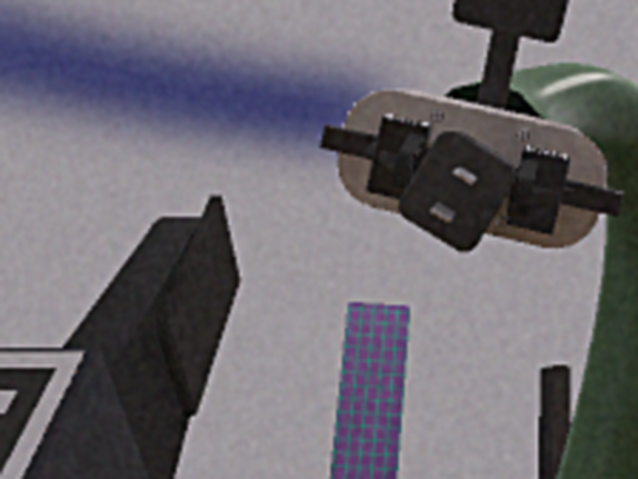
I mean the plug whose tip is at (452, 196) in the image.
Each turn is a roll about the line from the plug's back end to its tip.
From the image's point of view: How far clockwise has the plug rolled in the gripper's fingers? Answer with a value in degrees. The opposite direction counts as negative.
18
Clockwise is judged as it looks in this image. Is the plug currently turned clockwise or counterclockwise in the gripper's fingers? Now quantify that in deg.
Clockwise, 18°
